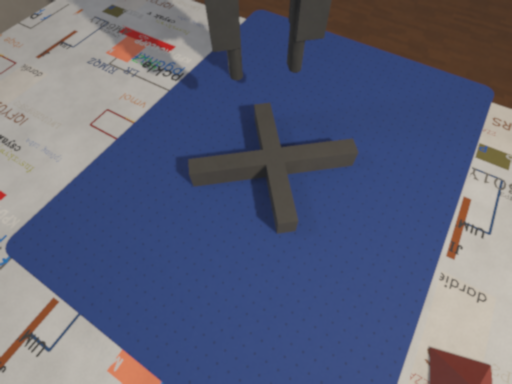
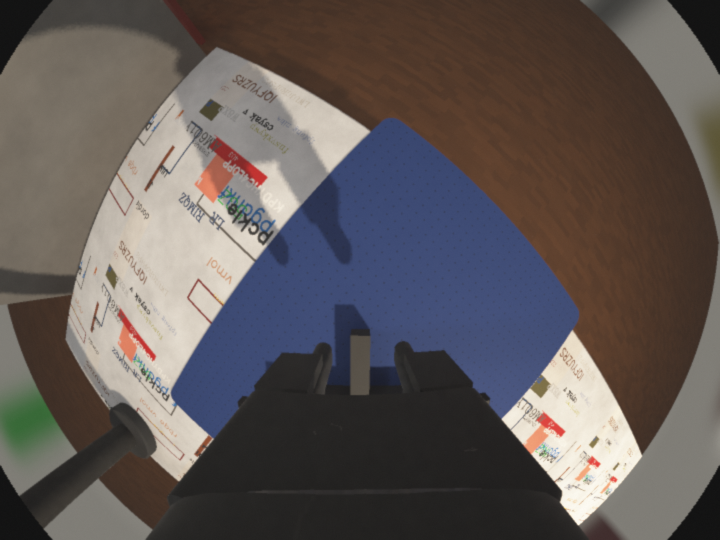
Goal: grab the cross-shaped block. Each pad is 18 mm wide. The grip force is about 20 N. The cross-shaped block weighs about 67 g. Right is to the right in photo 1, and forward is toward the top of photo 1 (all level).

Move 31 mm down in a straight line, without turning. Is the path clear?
Yes.
